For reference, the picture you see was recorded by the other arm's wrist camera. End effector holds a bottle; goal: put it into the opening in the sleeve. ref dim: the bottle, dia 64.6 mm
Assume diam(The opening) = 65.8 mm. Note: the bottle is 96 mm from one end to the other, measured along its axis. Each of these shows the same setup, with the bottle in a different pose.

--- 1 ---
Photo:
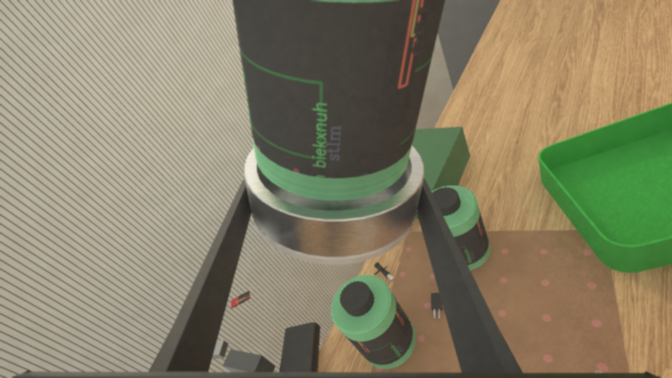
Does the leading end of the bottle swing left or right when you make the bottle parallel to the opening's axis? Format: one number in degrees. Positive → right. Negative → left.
2
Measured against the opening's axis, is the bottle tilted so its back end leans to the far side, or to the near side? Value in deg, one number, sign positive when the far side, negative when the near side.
-5
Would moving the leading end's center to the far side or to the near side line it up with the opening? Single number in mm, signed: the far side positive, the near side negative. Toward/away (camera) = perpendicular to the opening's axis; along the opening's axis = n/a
-2.5
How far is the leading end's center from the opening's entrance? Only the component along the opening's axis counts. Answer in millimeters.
3.0 mm

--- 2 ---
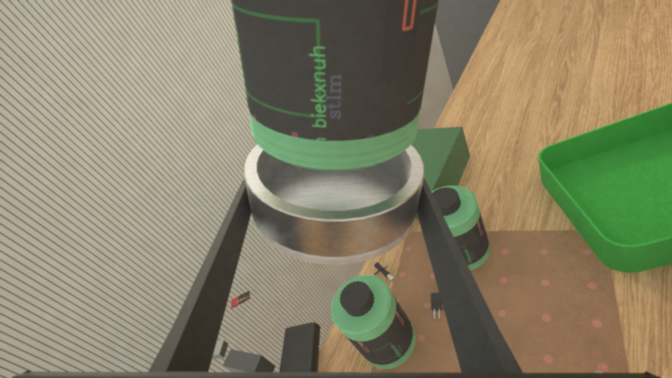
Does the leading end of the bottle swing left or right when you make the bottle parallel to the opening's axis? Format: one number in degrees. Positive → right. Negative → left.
0
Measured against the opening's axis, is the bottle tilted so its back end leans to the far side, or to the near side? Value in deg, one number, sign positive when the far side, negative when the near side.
0
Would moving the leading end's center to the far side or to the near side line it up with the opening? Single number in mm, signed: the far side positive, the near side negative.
0.0
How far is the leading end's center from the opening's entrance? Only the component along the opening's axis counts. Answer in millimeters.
15.4 mm

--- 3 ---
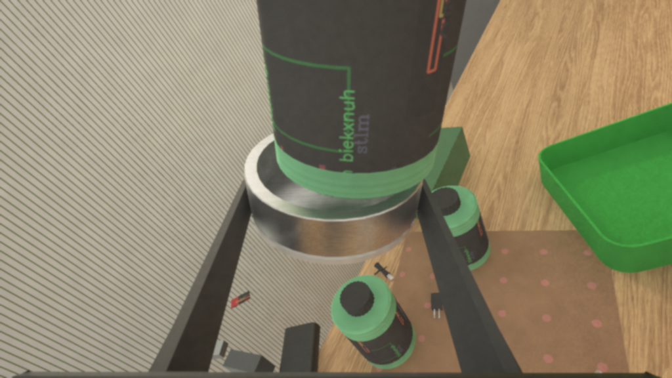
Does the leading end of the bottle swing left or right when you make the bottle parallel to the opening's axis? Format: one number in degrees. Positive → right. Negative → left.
-1
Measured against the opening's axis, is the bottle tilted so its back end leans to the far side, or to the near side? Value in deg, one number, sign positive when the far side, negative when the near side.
0
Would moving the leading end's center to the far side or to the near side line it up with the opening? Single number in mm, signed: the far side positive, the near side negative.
0.9
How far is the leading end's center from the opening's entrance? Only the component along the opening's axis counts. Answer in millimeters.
4.2 mm

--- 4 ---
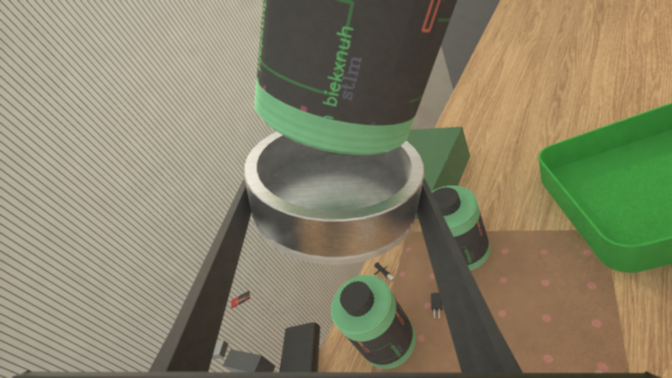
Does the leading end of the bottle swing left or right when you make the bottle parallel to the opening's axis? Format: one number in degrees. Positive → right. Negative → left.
12
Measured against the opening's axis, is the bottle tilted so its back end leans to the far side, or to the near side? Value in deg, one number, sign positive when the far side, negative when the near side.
4
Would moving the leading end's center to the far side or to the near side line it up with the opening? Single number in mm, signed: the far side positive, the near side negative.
-8.4
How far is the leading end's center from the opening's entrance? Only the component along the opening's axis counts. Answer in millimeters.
15.4 mm

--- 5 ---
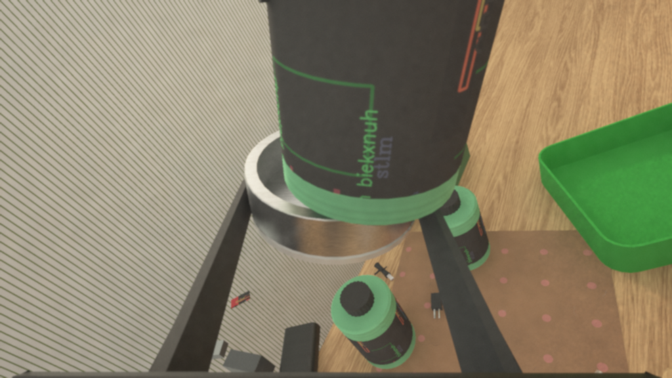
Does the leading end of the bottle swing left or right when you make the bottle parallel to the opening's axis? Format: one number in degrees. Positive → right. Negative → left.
0
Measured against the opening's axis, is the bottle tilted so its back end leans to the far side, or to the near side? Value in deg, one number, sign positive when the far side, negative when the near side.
0
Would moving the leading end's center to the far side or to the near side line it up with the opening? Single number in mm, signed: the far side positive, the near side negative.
13.9
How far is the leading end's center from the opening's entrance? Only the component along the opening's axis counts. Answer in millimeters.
4.3 mm

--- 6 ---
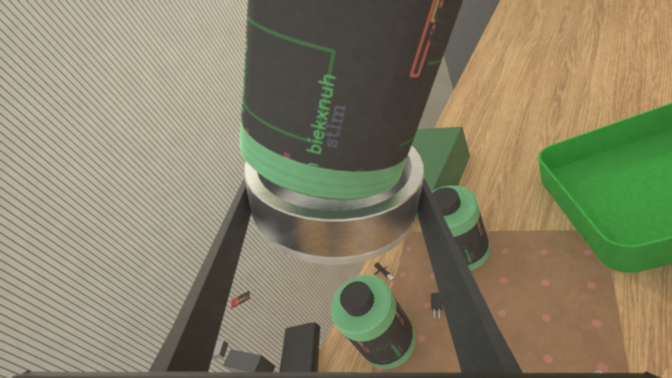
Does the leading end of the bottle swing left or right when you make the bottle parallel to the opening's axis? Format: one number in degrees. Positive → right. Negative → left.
11
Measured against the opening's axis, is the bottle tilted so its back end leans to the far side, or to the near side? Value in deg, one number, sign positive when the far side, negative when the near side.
4
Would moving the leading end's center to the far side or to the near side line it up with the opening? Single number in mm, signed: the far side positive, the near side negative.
6.4
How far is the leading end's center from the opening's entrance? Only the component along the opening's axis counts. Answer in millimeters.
6.4 mm

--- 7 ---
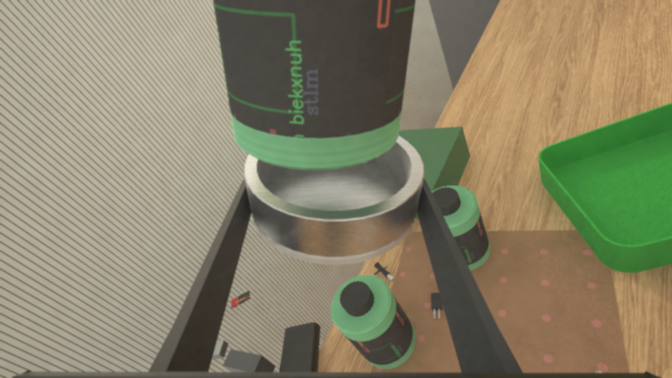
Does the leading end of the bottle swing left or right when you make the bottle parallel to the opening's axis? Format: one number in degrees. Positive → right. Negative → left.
1
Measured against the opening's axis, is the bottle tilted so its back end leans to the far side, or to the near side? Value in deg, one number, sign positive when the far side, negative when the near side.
4
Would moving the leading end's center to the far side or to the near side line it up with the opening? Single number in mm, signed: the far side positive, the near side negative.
0.7
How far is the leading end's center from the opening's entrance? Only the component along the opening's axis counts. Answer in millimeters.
13.9 mm

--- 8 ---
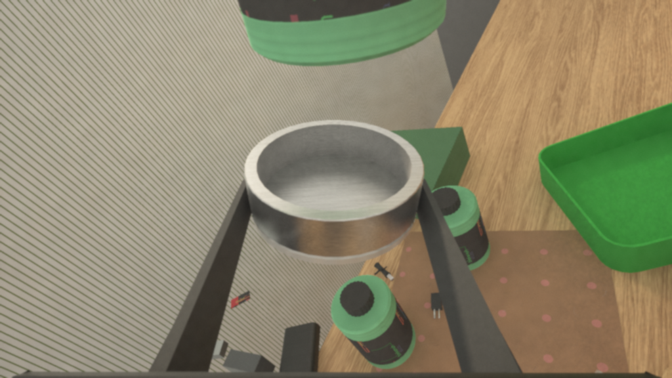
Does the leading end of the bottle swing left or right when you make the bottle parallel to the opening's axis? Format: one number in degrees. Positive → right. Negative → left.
-8
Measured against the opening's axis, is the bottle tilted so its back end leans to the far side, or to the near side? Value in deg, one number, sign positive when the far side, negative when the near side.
-4
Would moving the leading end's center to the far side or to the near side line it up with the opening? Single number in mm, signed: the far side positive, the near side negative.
-1.2
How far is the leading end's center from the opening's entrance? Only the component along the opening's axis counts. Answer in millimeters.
52.3 mm
